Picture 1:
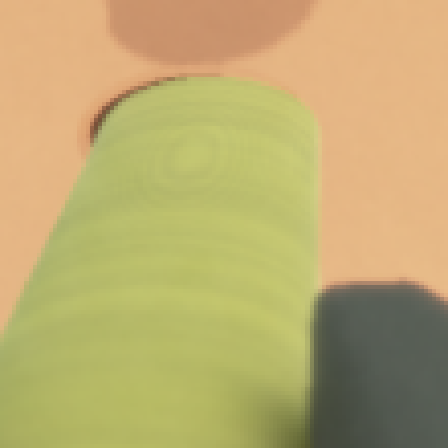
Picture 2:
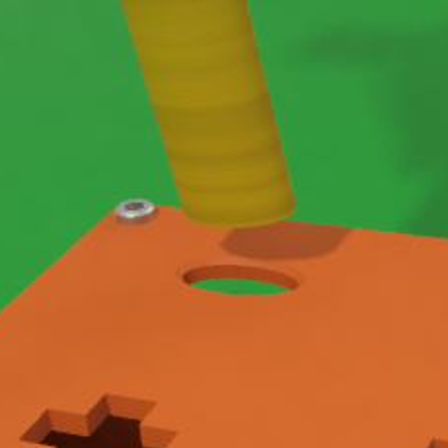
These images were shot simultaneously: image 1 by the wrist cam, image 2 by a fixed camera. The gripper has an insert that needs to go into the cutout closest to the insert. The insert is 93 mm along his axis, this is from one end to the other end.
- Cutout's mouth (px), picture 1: (195, 133)
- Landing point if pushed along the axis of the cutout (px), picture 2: (245, 274)
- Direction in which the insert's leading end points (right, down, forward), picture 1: [0.09, -0.40, 0.91]
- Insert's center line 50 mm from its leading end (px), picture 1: (167, 306)
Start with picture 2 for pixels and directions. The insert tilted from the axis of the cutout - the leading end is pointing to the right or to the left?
Right
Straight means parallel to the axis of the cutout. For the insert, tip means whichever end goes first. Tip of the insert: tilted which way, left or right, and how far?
9° to the right
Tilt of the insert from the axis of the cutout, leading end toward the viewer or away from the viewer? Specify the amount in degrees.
Away, 5 degrees
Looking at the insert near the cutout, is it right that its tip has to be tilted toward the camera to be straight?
Yes
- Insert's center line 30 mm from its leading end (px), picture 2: (189, 24)
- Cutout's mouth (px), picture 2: (239, 275)
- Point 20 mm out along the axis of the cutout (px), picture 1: (207, 149)
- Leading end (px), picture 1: (209, 133)
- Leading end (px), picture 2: (240, 210)
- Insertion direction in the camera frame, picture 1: [-0.01, -0.26, 0.97]
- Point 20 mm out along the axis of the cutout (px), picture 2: (229, 153)
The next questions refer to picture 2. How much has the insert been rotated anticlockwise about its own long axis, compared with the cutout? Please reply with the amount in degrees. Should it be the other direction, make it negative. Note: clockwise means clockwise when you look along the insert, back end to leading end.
0
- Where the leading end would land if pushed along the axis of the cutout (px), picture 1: (202, 126)
